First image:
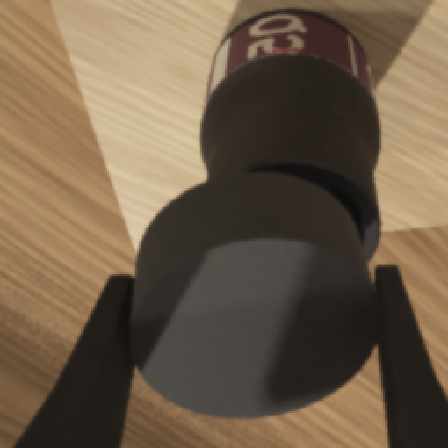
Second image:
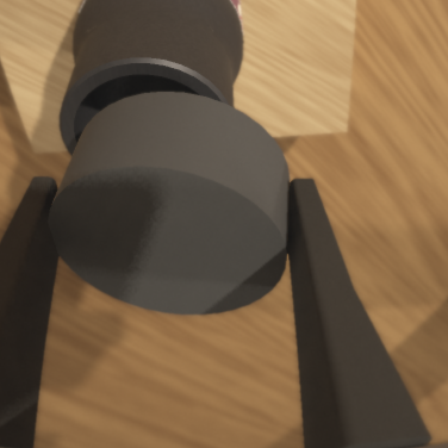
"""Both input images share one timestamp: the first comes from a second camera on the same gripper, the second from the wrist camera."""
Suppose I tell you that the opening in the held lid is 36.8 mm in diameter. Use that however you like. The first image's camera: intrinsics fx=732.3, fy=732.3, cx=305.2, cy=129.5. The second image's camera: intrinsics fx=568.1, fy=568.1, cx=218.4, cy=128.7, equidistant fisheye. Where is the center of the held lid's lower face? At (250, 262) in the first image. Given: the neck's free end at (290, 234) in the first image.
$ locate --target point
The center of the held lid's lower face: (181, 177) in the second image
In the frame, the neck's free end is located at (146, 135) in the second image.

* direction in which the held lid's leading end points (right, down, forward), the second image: [0.11, -0.65, 0.75]
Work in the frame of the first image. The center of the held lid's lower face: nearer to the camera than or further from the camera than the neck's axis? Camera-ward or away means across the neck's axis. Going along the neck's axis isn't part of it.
nearer
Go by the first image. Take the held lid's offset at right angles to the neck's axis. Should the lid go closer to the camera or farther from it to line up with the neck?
Farther
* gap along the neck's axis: 9.7 mm
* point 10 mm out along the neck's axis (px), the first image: (290, 270)
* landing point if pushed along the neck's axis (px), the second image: (183, 143)
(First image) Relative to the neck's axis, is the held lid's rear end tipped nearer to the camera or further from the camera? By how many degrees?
2° nearer
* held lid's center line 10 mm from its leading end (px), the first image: (254, 302)
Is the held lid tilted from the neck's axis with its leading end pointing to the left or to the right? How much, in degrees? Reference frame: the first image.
7° left
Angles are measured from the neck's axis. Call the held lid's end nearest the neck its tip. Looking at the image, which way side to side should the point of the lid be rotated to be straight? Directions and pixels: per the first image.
Right
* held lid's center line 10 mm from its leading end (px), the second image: (172, 217)
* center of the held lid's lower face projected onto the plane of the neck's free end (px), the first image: (252, 227)
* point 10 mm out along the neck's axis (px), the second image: (141, 170)
